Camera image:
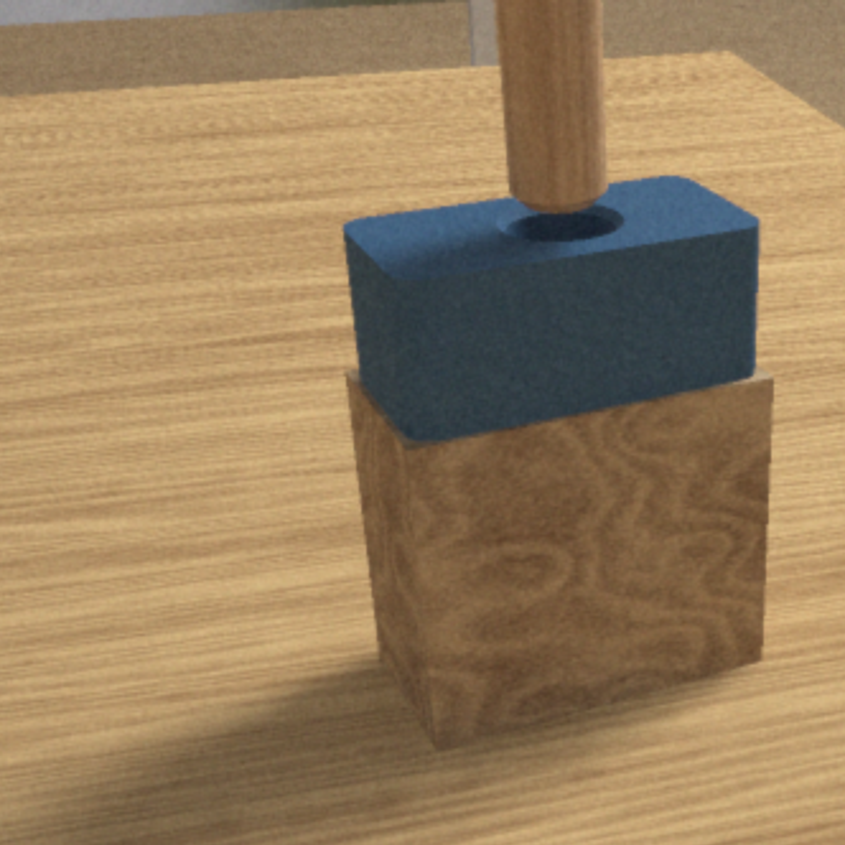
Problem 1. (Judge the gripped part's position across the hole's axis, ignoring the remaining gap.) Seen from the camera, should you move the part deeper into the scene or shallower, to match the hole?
Deeper
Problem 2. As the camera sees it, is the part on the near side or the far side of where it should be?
the near side
